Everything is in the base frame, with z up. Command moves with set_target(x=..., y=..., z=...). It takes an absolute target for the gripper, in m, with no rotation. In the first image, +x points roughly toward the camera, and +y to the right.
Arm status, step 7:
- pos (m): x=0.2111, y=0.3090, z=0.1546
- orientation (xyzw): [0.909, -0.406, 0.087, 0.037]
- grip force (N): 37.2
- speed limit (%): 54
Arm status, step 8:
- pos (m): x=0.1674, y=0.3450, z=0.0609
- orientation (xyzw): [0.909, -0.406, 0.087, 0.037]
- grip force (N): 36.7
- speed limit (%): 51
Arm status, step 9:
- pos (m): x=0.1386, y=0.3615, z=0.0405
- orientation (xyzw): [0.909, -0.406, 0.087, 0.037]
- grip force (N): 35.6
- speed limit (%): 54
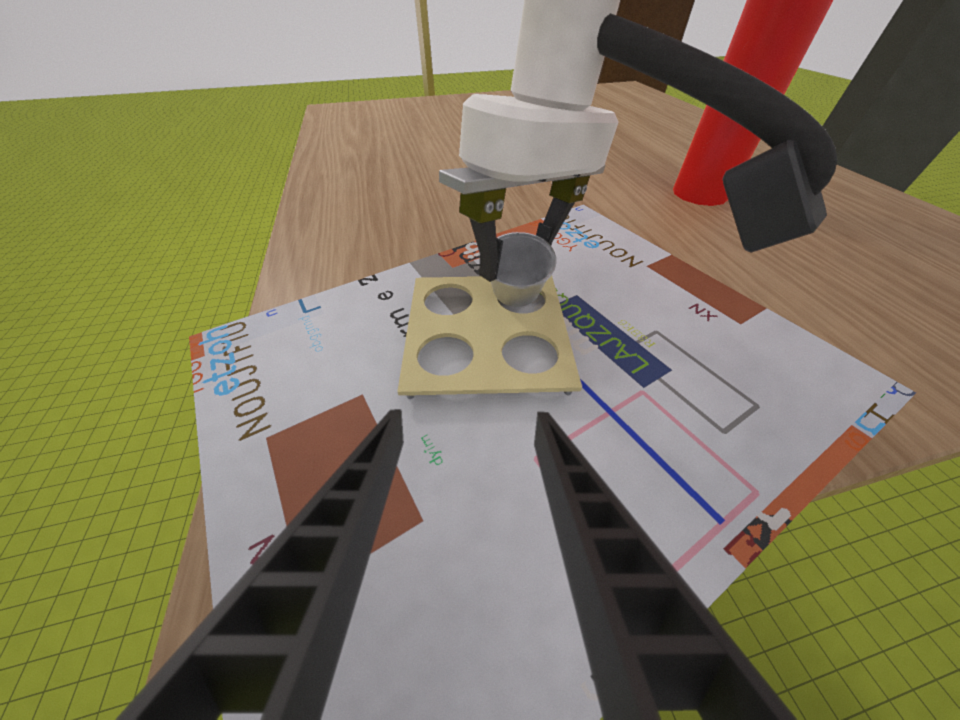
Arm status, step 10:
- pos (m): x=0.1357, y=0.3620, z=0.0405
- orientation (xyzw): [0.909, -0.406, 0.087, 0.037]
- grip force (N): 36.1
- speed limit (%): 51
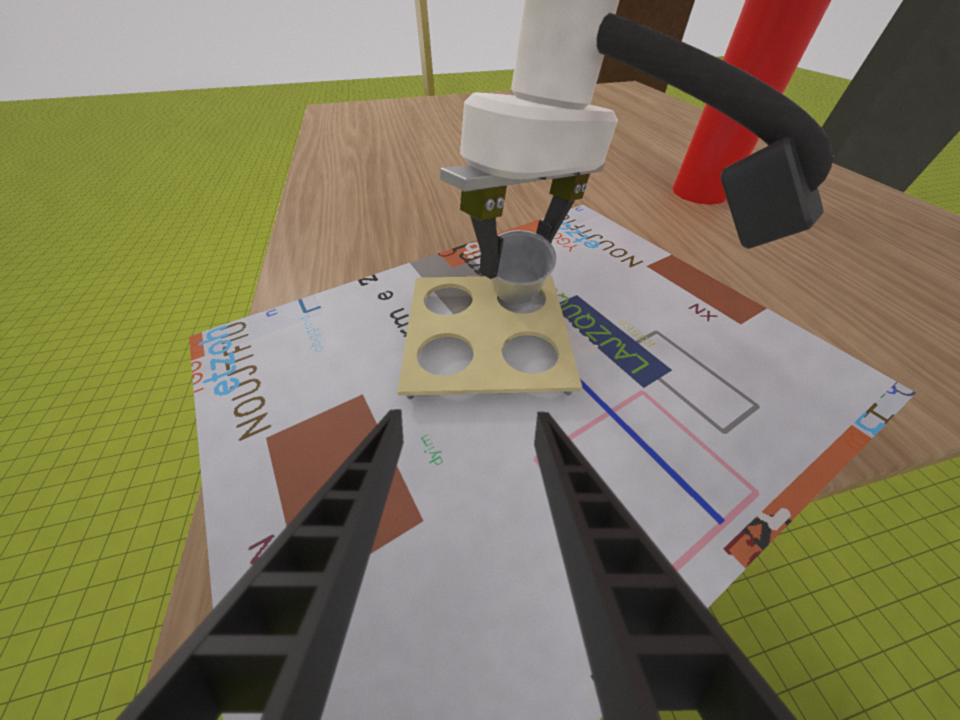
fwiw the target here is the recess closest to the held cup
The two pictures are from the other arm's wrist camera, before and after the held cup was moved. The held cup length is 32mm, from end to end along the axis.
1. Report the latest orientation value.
[0.909, -0.406, 0.087, 0.037]

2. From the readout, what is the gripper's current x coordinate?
0.1357 m
